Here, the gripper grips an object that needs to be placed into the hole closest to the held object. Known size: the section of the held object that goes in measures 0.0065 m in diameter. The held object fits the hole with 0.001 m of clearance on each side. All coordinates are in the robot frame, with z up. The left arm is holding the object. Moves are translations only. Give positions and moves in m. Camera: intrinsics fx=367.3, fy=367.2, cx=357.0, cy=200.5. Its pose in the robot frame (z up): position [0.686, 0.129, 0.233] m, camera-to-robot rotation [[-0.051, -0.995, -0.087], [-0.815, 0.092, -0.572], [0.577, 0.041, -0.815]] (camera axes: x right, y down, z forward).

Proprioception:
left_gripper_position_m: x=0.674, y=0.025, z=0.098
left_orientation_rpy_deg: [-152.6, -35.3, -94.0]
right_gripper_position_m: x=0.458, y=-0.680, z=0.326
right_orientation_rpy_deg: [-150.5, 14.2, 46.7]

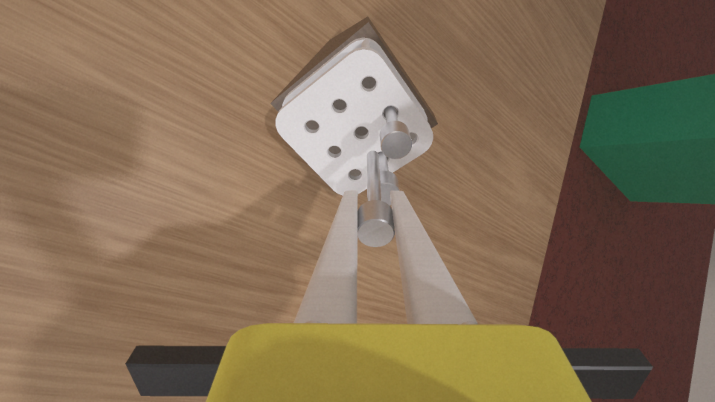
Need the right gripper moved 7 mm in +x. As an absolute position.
x=0.465, y=-0.680, z=0.326
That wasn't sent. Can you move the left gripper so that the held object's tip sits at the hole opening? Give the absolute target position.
x=0.688, y=0.015, z=0.075
